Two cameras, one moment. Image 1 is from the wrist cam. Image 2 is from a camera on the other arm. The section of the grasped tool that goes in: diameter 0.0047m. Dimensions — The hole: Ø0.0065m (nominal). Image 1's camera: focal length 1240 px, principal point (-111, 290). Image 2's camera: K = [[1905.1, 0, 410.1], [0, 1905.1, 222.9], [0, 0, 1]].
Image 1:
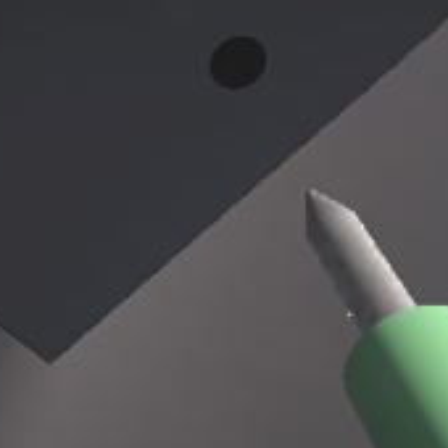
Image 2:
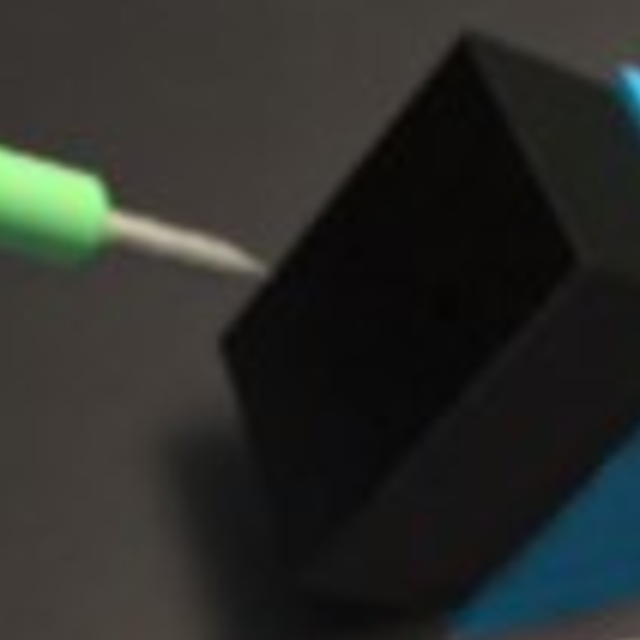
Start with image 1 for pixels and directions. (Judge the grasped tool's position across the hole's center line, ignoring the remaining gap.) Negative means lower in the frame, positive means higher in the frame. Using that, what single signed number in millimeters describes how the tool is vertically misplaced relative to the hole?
-1.3 mm
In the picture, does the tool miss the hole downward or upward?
It misses downward in the picture.
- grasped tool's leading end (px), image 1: (309, 193)
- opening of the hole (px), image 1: (237, 63)
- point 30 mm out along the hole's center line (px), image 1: (312, 181)
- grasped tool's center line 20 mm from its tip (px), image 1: (379, 306)
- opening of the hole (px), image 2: (440, 313)
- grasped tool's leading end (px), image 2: (266, 274)
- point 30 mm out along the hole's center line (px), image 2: (268, 264)
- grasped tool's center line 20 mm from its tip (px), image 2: (137, 237)
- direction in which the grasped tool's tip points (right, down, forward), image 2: [0.76, 0.24, 0.60]
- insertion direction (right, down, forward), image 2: [0.76, 0.24, 0.60]
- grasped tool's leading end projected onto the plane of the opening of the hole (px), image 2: (438, 322)
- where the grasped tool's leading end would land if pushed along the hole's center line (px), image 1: (236, 73)
